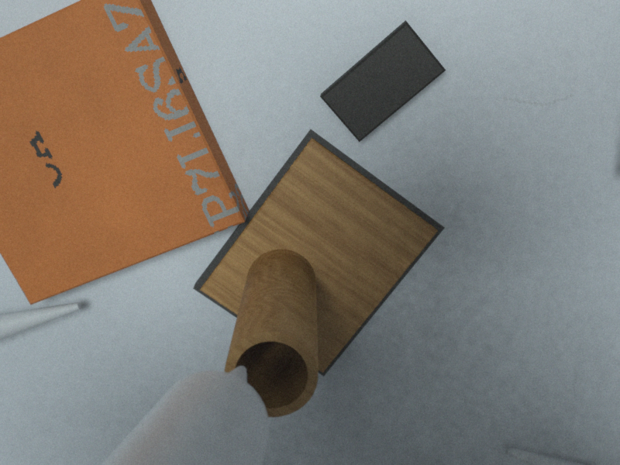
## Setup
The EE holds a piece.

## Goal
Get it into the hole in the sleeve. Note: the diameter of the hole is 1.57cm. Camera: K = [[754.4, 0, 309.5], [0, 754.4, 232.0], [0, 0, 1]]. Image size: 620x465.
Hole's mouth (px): (271, 375)
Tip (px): (241, 370)
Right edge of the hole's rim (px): (307, 380)
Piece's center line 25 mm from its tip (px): (226, 398)
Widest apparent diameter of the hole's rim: 73 px
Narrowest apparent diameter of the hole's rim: 66 px
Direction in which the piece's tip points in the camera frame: [0.01, -0.01, 1.00]
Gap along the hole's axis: 3.1 mm
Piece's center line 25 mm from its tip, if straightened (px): (228, 434)
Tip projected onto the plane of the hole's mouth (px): (242, 364)
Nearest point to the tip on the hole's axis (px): (270, 382)

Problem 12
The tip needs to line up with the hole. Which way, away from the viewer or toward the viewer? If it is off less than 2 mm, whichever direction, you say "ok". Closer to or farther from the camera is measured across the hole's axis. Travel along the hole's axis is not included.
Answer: ok

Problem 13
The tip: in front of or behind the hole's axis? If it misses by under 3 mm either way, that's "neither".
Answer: neither

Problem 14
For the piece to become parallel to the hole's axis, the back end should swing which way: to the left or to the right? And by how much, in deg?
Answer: 2.9° right

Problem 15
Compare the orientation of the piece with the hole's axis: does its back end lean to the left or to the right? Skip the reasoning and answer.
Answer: Left

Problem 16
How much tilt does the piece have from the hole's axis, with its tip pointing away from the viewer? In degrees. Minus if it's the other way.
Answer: 14.9
